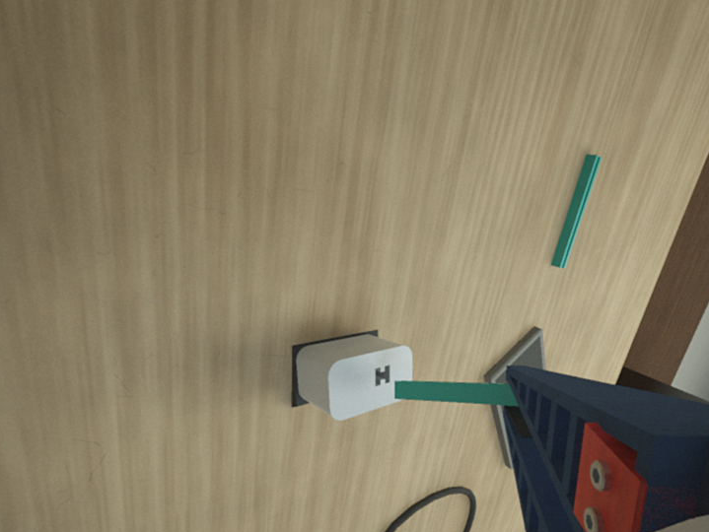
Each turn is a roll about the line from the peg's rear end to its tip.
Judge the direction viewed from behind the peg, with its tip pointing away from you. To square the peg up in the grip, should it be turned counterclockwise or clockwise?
Counterclockwise
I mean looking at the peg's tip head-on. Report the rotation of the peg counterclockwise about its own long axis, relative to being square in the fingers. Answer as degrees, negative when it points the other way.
16.6
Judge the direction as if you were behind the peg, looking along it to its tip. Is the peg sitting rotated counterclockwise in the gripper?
No
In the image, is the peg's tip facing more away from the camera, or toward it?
Away
